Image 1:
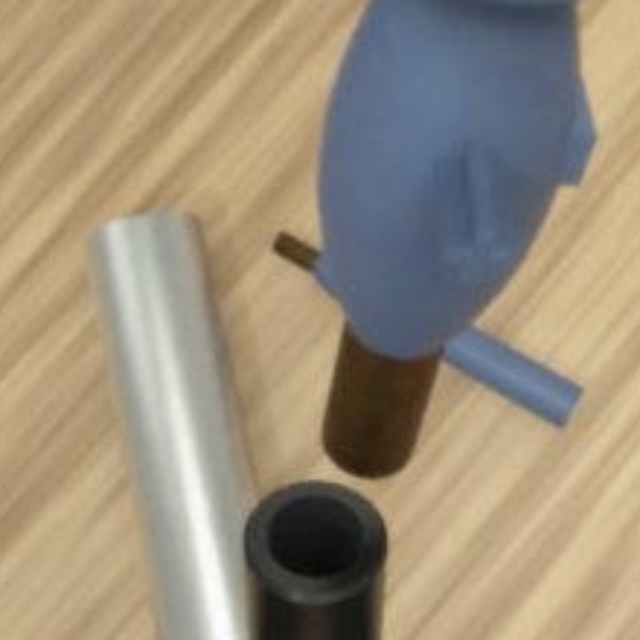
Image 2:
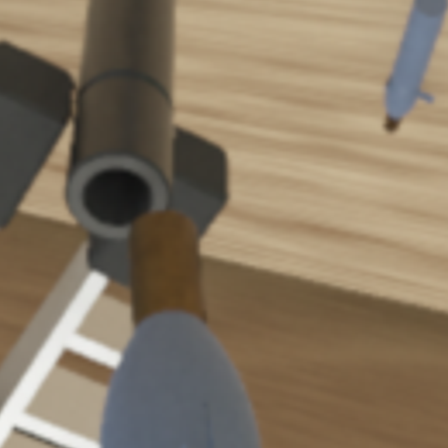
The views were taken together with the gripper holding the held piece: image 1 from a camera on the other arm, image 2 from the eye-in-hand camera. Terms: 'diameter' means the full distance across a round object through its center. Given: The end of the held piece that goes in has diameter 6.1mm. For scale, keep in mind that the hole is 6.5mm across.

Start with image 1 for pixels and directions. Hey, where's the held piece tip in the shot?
(367, 441)

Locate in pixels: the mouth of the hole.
(315, 535)

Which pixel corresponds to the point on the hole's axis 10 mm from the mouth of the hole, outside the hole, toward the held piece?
(315, 436)

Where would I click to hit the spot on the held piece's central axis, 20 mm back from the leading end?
(424, 218)

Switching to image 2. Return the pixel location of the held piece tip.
(162, 234)

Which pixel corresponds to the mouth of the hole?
(117, 197)

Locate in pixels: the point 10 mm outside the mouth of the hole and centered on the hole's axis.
(112, 266)

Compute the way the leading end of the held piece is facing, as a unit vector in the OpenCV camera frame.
[-0.07, -0.72, 0.69]

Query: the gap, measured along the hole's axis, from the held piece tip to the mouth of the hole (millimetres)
6

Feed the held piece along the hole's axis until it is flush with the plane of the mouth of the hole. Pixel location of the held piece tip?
(164, 192)

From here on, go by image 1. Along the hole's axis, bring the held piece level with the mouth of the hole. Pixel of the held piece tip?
(364, 503)

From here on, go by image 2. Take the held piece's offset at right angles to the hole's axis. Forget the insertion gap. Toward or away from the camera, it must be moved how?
Away from the camera

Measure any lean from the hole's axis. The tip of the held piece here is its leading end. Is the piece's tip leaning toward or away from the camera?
It's leaning toward the camera.

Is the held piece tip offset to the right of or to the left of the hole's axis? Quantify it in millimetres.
4 mm right

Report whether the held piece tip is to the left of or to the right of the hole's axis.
right

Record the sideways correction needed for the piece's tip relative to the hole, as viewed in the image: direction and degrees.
Right, 5°

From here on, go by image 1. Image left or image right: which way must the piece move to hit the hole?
Image left

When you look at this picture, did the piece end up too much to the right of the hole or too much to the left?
right

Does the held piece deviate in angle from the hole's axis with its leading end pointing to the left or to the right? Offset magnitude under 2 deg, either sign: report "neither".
left

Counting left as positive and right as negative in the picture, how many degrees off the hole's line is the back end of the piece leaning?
-7°
